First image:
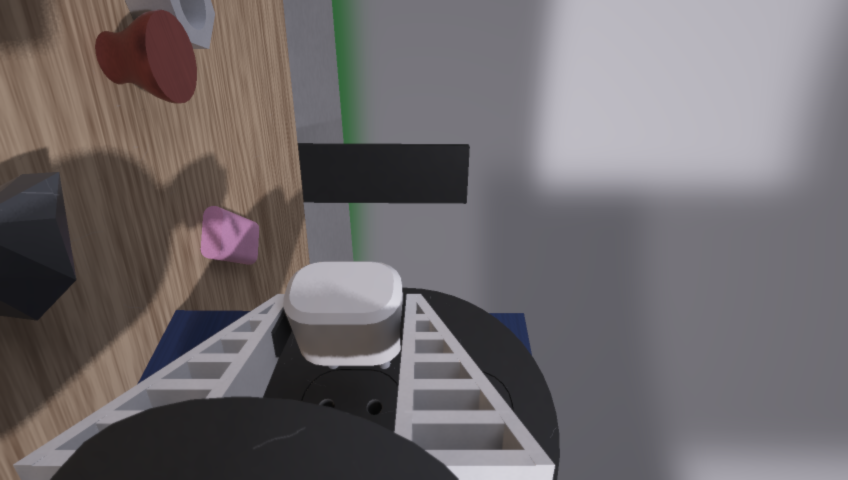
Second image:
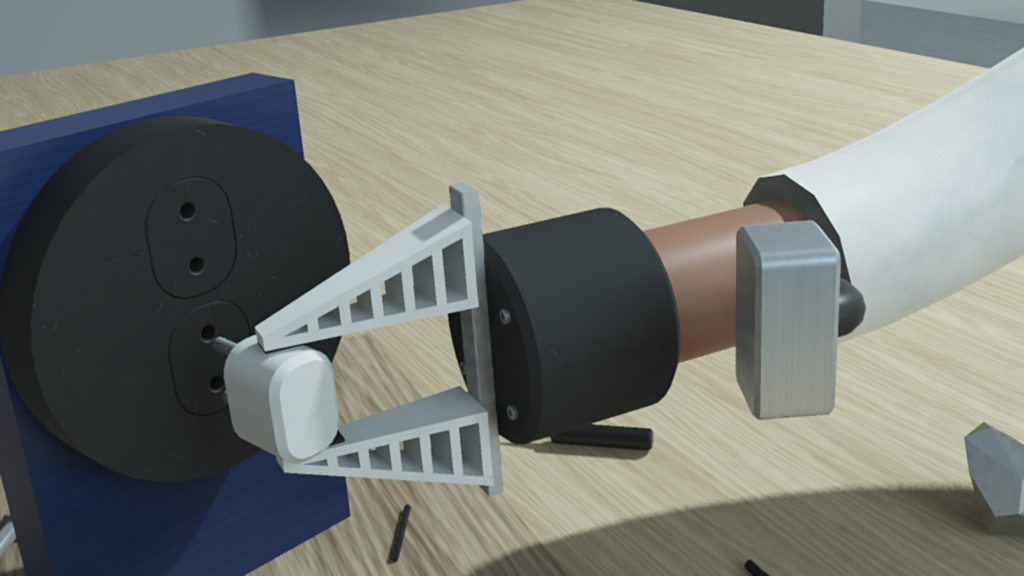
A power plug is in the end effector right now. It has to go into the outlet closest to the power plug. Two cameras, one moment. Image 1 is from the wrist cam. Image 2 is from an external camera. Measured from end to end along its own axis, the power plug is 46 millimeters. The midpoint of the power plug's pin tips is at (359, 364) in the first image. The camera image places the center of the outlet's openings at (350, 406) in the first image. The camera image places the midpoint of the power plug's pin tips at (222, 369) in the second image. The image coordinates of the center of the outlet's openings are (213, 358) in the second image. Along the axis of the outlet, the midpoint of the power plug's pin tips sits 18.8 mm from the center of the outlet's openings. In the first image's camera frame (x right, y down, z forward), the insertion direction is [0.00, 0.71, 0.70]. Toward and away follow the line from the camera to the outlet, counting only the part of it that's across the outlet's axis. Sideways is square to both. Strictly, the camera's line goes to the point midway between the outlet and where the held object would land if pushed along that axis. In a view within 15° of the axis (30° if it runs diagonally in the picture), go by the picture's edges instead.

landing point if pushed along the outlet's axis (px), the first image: (364, 387)
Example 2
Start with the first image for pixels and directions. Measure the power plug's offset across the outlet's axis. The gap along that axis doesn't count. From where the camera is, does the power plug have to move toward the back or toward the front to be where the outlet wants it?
front
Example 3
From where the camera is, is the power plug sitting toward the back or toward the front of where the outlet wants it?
back
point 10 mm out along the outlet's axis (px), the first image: (347, 395)
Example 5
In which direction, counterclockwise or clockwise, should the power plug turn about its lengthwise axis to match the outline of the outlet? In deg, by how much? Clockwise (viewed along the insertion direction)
0.6° clockwise
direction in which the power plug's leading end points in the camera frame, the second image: [-0.73, -0.22, 0.65]
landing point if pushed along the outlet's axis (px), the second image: (190, 355)
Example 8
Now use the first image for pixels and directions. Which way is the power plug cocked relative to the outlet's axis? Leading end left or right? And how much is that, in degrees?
0.0°
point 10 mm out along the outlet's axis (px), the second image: (229, 366)
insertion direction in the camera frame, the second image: [-0.73, -0.22, 0.65]
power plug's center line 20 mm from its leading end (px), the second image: (258, 386)
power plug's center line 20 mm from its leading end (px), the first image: (352, 334)
